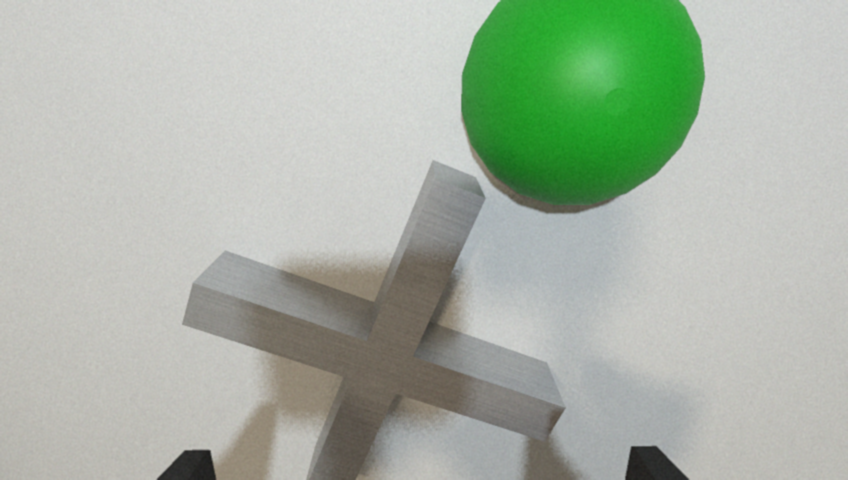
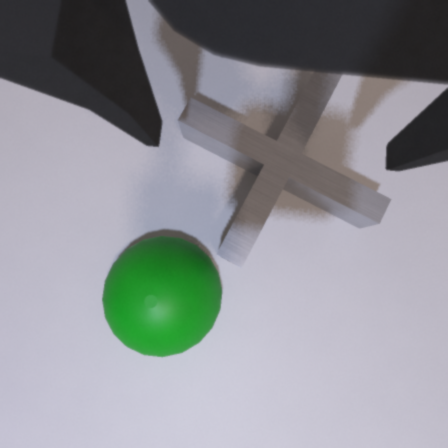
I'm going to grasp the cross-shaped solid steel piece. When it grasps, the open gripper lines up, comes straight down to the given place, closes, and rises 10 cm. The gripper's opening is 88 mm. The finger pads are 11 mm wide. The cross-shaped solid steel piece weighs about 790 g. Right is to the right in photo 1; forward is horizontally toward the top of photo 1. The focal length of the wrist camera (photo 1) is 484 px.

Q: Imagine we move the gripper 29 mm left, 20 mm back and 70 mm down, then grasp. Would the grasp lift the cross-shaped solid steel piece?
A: No

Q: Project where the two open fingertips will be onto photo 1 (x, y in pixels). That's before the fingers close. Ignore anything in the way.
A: (219, 354) and (462, 353)
